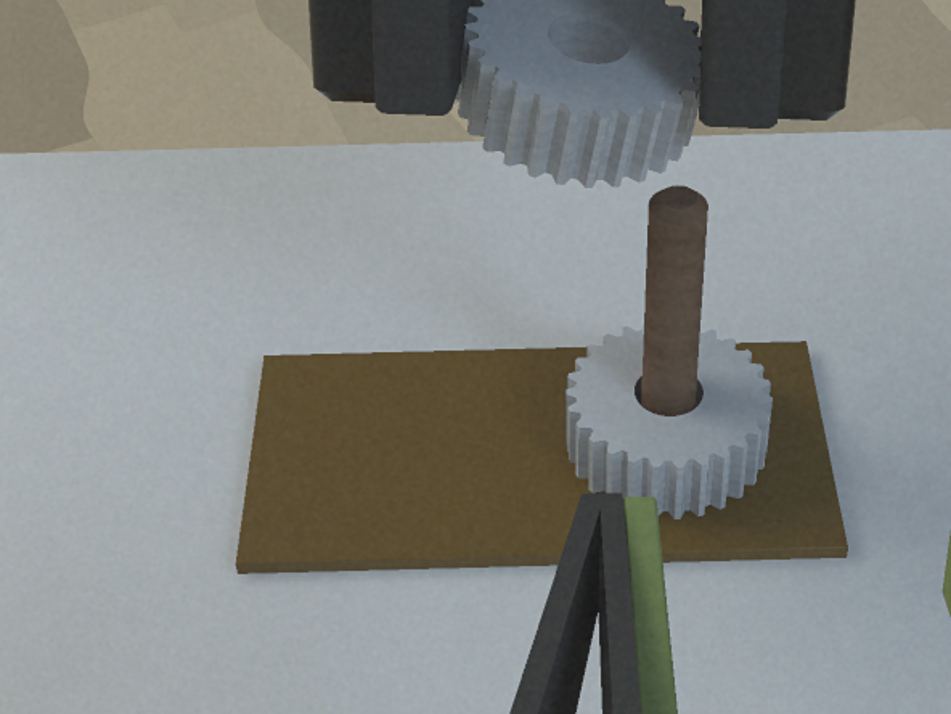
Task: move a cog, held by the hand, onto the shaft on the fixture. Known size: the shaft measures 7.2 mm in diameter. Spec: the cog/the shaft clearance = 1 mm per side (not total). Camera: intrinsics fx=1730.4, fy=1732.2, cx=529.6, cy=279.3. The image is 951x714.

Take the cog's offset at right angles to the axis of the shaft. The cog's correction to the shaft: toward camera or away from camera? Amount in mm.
Away from camera, 2 mm.
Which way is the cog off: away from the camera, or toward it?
toward
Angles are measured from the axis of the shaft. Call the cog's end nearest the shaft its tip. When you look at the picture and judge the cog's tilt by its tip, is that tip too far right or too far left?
The tip is too far left.
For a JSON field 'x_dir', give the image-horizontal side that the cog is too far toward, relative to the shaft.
left
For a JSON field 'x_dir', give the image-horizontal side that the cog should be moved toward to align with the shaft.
right
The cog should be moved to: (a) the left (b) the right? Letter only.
b
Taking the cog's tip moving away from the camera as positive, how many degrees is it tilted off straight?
2°
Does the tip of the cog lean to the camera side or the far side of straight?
It leans to the far side, by 2°.
